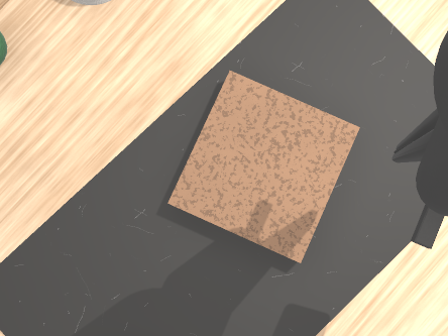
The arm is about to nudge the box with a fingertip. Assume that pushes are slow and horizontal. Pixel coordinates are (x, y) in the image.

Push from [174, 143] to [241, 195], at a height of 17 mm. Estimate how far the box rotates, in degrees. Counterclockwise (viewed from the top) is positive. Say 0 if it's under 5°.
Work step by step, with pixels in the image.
In the image, it goes mostly right.
The center of mass is at [264, 166].
The push's line passes below the center of mass.
Pushing right, below the center of mass, turns it counterclockwise.
Answer: 23
